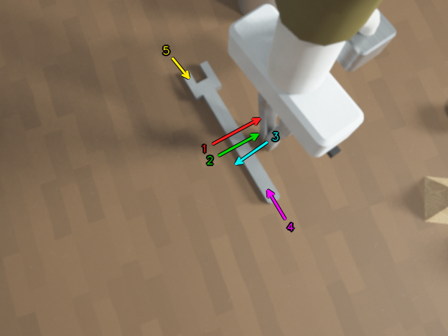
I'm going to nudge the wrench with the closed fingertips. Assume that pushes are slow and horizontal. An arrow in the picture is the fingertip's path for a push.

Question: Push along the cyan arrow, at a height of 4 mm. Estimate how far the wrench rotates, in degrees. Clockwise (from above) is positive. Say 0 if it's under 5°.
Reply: 19
